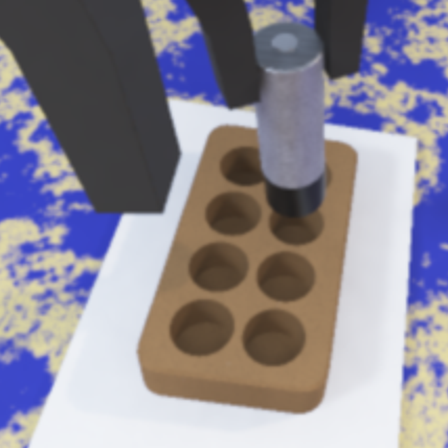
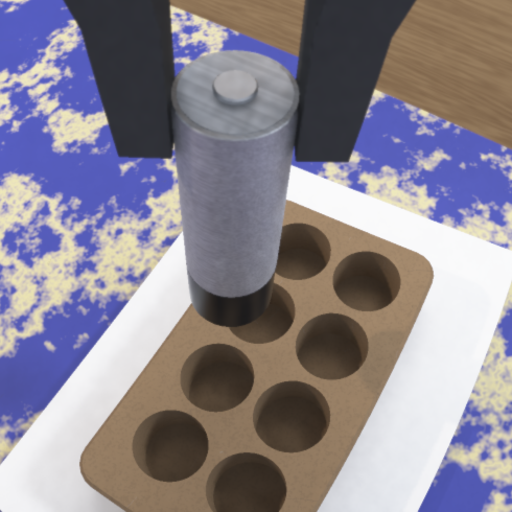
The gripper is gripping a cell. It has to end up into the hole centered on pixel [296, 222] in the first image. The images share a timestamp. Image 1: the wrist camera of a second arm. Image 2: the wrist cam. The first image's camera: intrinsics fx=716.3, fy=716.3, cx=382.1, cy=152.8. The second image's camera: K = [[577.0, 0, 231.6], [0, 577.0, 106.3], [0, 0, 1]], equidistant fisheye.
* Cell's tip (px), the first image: (295, 193)
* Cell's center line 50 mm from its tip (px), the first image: (288, 95)
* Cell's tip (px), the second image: (230, 290)
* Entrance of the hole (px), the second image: (216, 377)
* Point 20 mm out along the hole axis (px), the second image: (208, 354)
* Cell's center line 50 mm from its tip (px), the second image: (233, 168)
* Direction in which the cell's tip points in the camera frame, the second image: [-0.01, 0.71, 0.71]
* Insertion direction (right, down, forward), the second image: [0.09, 0.70, 0.71]
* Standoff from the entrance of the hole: 35.8 mm
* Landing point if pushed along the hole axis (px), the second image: (241, 340)
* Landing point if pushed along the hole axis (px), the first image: (290, 250)

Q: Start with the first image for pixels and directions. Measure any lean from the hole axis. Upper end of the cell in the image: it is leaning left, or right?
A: left

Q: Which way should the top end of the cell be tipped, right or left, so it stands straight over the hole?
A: It should be tipped right.

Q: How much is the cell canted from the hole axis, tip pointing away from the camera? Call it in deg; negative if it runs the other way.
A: 3

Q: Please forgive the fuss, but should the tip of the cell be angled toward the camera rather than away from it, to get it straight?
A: Yes

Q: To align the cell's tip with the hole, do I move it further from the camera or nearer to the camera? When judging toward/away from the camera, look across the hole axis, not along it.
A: Further

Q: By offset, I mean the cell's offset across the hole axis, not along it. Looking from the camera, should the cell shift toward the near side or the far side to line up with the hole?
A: Far side

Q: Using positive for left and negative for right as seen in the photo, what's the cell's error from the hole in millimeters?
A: +1.4 mm
